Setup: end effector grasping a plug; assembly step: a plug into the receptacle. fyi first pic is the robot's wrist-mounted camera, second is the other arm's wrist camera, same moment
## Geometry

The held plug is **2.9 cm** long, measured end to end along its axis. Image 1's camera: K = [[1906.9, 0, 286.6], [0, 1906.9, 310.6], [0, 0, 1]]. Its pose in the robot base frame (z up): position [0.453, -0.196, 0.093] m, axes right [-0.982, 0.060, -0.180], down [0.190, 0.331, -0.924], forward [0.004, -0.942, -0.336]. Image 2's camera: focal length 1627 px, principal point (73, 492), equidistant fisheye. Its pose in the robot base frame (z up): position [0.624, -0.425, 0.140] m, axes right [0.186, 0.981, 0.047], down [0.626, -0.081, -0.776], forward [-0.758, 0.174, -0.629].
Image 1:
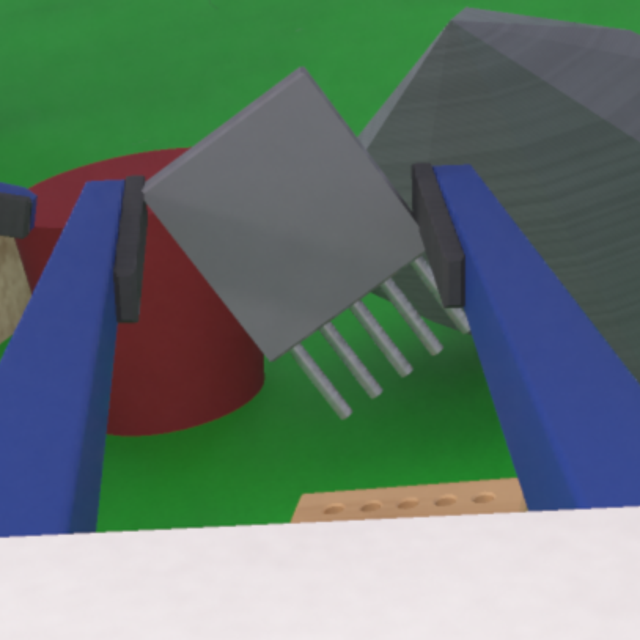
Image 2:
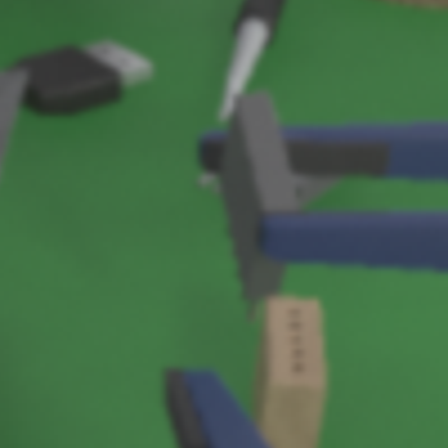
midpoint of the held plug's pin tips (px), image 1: (407, 372)
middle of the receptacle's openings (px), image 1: (407, 503)
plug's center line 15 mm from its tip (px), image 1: (311, 247)
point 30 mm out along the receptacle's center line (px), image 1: (352, 193)
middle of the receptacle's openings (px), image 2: (294, 338)
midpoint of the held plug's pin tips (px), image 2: (240, 275)
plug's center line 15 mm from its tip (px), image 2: (253, 214)
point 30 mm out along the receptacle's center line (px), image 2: (322, 147)
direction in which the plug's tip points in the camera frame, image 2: [-0.02, 0.41, 0.91]
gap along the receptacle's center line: 9.3 mm
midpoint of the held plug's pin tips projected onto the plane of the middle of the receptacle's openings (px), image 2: (233, 332)
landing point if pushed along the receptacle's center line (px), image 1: (422, 461)

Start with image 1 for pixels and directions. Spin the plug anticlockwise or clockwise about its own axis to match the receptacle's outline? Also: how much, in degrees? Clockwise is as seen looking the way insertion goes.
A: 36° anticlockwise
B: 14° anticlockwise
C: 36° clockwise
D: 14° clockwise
D

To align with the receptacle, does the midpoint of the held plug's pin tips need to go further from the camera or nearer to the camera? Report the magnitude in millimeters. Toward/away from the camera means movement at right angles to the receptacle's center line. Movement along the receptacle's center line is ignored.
8.4 mm nearer

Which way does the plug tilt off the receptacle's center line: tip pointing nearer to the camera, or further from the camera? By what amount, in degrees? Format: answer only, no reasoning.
5° nearer

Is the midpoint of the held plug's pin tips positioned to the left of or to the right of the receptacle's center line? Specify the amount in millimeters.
2.0 mm right

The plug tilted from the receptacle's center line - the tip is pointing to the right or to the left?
right

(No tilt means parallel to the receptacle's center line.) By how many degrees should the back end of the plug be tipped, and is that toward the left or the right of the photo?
26°, toward the right.
